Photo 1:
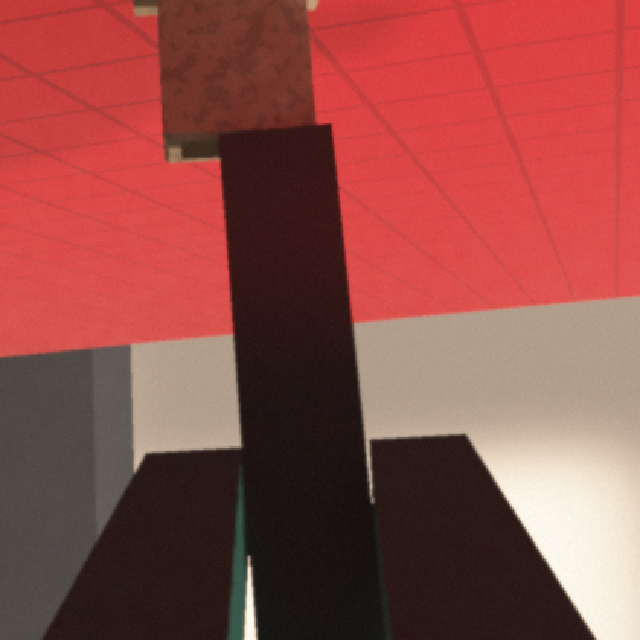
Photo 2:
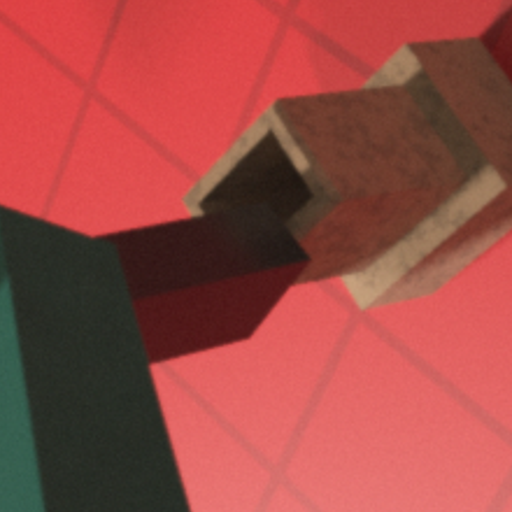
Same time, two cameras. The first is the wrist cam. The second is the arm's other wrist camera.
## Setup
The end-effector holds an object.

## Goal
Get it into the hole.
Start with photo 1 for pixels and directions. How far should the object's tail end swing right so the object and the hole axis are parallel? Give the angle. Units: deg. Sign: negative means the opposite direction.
-1.2
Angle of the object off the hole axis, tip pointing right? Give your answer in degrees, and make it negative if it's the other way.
-1.2
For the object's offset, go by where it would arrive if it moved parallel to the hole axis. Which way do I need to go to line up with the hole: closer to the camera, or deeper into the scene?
Deeper into the scene.
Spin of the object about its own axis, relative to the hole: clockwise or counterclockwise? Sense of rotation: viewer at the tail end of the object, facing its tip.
counterclockwise
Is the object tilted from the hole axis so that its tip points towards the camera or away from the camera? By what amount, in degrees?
away, 0.9°
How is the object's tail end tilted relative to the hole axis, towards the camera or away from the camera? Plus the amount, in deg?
towards, 0.9°
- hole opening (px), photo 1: (237, 148)
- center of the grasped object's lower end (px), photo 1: (276, 137)
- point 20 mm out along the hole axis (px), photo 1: (254, 425)
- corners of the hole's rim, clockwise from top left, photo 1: (181, 142), (296, 137), (290, 154), (181, 159)
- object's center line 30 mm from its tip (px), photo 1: (317, 587)
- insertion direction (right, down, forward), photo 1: [-0.07, -0.96, 0.28]
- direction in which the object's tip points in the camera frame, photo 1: [-0.09, -0.95, 0.29]
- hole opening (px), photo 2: (253, 200)
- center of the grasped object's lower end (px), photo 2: (257, 271)
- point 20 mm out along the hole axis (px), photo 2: (19, 236)
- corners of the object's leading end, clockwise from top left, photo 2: (265, 202), (312, 259), (249, 339), (206, 282)
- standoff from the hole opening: 0 mm
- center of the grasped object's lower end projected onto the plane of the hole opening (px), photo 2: (260, 271)
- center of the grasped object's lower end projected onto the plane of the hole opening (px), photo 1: (276, 134)
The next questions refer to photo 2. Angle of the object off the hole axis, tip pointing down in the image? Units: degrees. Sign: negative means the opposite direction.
-1.4
